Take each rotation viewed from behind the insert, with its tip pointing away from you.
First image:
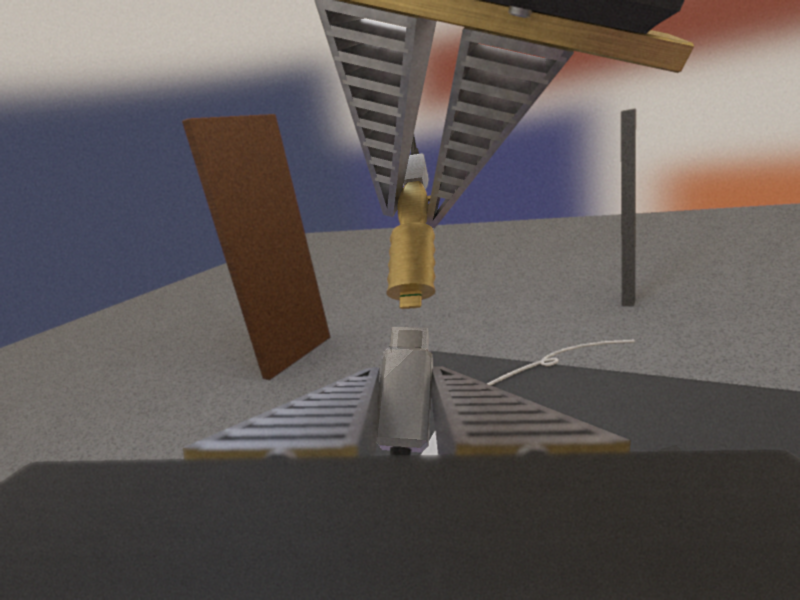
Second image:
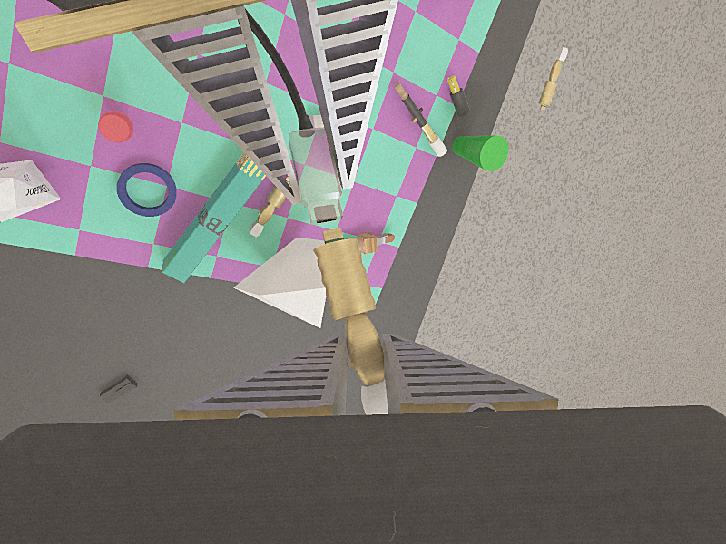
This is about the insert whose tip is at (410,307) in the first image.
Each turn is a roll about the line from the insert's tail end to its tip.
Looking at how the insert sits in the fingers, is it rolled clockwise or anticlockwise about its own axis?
Clockwise

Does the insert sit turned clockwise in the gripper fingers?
Yes
